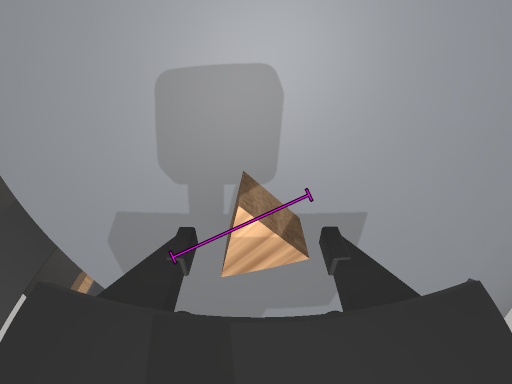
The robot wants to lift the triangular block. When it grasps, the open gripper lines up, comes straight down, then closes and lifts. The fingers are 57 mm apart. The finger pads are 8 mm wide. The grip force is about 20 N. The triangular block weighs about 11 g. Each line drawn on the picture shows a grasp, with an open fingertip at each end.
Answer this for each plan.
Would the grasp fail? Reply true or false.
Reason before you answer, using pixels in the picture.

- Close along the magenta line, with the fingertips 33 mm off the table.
Open fingertips: (172, 257) and (309, 194)
Way in: clear.
Between the pads: nothing. They close 4 mm short of it.
Answer: true
